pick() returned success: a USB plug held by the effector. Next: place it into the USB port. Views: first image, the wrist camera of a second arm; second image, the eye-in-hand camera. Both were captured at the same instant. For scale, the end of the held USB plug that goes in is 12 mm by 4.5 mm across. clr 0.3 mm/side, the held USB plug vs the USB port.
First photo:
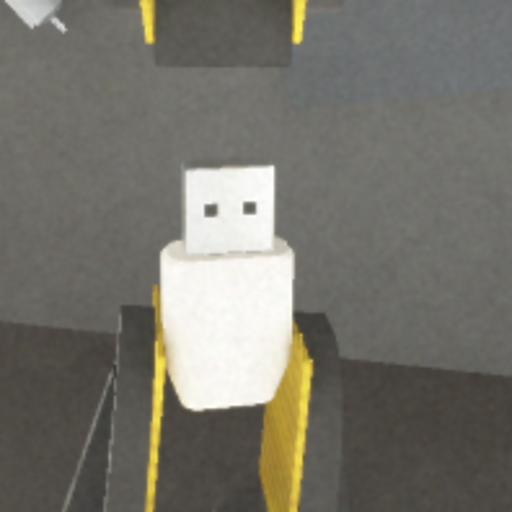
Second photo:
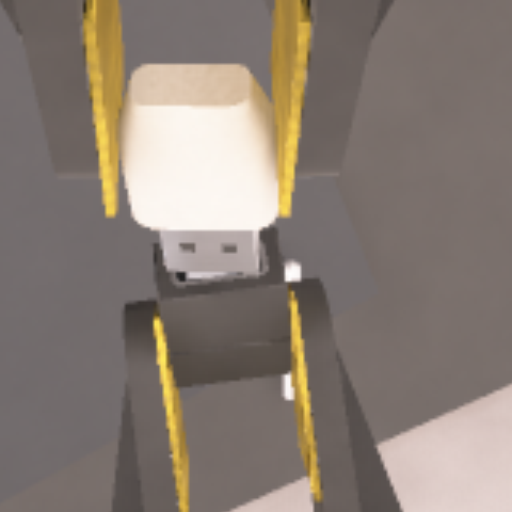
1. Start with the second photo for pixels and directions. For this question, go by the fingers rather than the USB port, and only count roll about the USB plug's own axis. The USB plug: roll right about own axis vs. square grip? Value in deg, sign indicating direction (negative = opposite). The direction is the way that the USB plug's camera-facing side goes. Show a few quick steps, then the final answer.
Across its tip, its midline runs from (167, 257) to (259, 259)
Square in the fingers, that would run from (167, 260) to (259, 256)
So it's rolled about 5° left
Answer: -5
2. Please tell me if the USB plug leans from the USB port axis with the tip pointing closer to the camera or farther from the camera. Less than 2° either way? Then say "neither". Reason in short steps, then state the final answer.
If it were straight, the USB plug would be seen about 38° from end-on
It's seen about 34° from end-on
Its tail end leans 38 - 34 = 4° closer to the camera, so its tip points farther from the camera
Answer: Farther
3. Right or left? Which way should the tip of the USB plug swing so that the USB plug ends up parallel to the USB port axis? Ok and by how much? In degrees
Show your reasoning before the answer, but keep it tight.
Tip at (213, 258)
30 mm back along its center line: (192, 105)
If it were straight, that would be at (189, 91)
The difference has a component of 1.2 px right
At about 9.1 px/mm, that's 1.2 / 9.1 = 0.1 mm
Its tail end leans asin(0.1 / 30) = 0° that way
Answer: 0°
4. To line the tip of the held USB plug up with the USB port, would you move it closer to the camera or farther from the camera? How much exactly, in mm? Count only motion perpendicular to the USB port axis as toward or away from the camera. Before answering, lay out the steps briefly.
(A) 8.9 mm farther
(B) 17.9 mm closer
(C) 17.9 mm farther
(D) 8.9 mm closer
The second photo: tip at (213, 258), USB port at (218, 263)
The first photo: tip at (227, 162), USB port at (223, 57)
Let g be the gap along the axis, d the offset away from the second photo's camera, and s the offset to the right in the second photo
s ≈ -0.6 mm
In the second photo it looks 0.7 mm out along the axis: 0.62 g + 0.79 d = 0.7
In the first photo it looks 14.2 mm out along the axis: 0.97 g - 0.24 d = 14.2
Solving: g = 12.4 mm, d = -8.9 mm
Answer: A
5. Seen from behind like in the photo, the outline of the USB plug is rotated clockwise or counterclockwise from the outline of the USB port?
clockwise
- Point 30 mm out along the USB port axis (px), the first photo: (223, 253)
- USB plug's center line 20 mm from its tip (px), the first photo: (227, 303)
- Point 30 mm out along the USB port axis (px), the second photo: (198, 115)
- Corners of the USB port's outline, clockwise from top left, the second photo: (174, 255), (258, 244), (263, 271), (177, 282)
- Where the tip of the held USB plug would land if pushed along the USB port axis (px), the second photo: (220, 313)
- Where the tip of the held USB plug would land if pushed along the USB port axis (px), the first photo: (227, 73)
